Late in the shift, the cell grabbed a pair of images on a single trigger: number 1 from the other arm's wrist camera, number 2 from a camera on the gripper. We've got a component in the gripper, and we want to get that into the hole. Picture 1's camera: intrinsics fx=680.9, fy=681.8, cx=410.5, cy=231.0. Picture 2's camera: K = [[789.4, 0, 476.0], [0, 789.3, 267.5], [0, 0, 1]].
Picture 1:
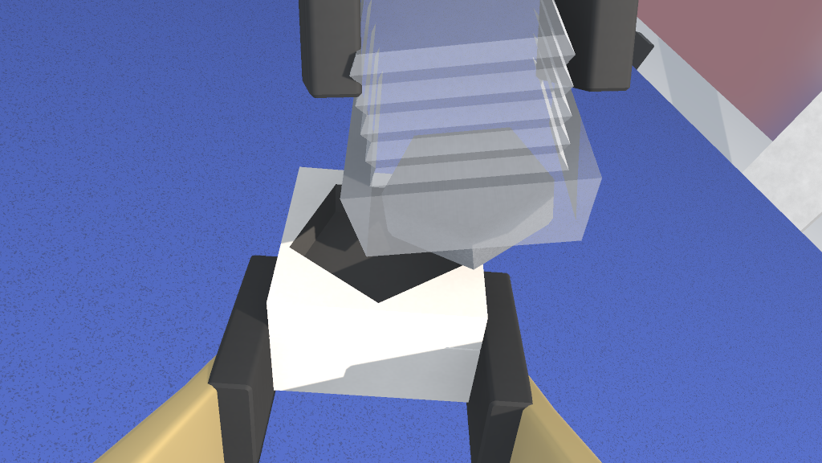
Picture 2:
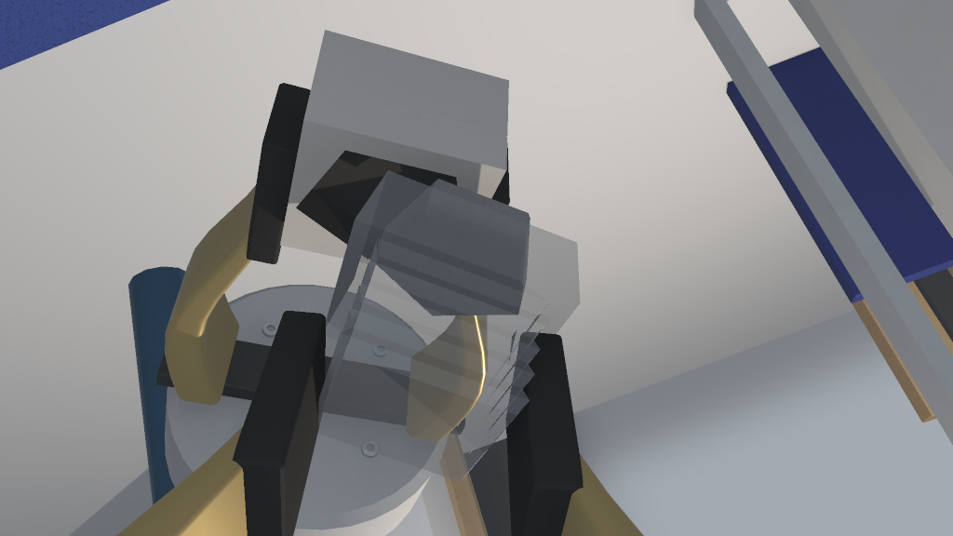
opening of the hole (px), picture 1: (383, 234)
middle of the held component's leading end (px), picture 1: (468, 214)
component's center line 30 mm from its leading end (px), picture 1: (458, 68)
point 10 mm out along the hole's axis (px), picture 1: (386, 191)
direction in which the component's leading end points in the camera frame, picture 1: [0.10, 0.75, 0.65]
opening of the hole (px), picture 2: (385, 210)
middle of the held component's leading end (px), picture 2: (465, 233)
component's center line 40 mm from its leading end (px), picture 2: (409, 417)
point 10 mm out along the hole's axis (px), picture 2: (379, 252)
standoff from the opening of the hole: 3.7 mm
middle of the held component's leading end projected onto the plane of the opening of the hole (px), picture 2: (466, 218)
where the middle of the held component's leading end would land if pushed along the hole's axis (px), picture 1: (465, 229)

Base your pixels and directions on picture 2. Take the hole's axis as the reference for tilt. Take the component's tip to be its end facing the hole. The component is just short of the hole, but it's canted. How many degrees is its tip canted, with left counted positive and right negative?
-11°

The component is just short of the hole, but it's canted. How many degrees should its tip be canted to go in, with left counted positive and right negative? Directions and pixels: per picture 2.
+11°

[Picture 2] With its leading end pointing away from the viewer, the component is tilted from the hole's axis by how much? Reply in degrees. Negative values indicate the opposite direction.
2

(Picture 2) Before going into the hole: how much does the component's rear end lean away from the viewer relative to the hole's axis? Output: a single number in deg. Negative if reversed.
-2

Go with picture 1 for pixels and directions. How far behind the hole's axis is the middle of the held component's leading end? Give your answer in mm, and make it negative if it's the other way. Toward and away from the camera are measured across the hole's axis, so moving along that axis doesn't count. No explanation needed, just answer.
4.3

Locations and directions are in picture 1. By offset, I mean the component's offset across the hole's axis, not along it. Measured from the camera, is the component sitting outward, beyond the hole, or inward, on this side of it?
Outward
